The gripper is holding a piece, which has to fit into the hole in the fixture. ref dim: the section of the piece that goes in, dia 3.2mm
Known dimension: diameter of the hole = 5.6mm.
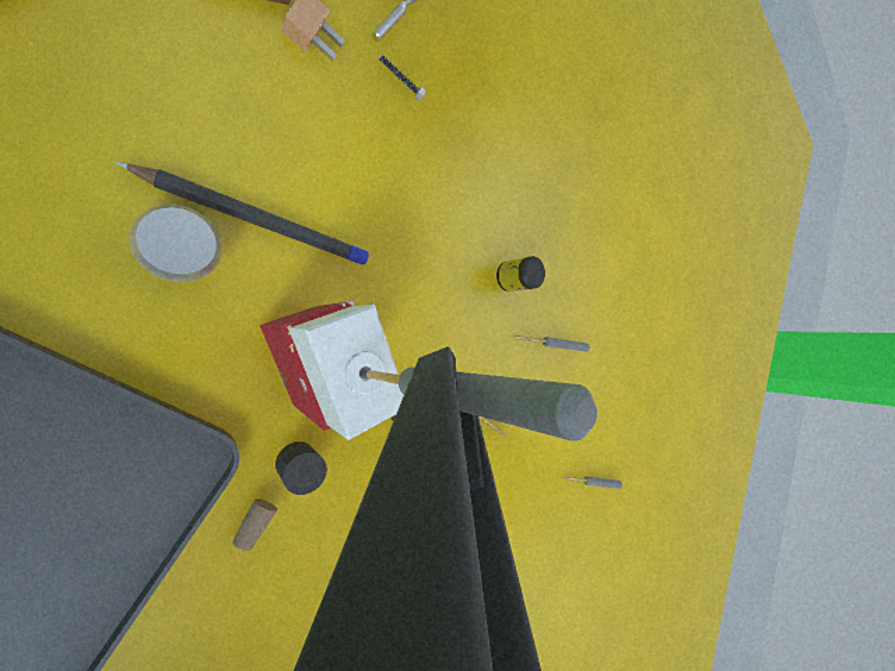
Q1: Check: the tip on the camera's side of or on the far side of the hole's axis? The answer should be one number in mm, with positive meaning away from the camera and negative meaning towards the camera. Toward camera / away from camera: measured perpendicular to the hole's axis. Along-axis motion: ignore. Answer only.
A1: -3
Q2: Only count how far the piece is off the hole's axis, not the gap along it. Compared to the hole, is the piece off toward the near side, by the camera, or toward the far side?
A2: Toward the near side, 3 mm.
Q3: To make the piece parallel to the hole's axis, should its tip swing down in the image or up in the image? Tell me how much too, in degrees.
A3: Up, 2°
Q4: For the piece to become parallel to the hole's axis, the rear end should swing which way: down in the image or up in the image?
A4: Down
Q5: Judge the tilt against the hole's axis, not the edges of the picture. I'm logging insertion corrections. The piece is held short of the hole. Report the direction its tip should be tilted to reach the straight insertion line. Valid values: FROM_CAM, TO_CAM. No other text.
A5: TO_CAM
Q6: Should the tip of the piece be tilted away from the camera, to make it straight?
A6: No
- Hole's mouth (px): [366, 373]
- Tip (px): [366, 373]
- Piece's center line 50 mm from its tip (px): [424, 384]
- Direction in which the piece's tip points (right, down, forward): [-0.51, 0.03, 0.86]
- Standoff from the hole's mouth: 9 mm
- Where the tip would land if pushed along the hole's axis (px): [358, 371]
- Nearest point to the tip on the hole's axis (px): [374, 375]
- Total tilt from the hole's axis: 4°
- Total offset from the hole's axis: 3 mm
